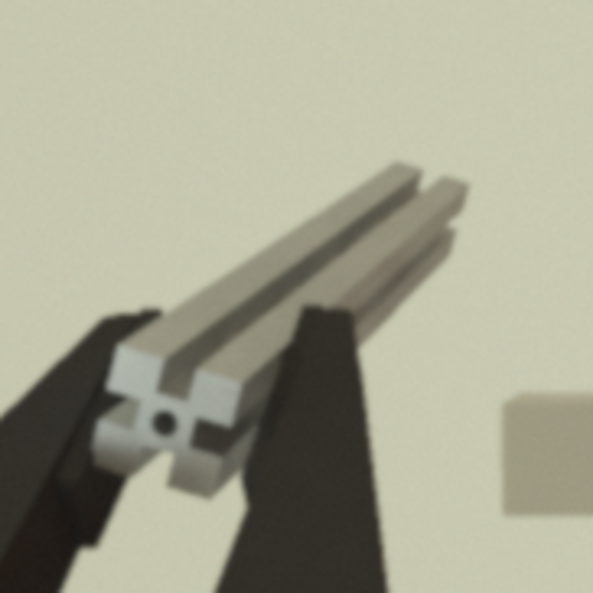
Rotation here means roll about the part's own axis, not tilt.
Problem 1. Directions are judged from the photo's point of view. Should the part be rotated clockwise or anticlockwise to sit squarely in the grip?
anticlockwise

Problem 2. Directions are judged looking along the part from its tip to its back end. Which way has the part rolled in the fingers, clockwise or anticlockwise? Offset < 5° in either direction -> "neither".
anticlockwise

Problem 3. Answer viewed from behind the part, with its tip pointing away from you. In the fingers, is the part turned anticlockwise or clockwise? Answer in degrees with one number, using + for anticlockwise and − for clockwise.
-18
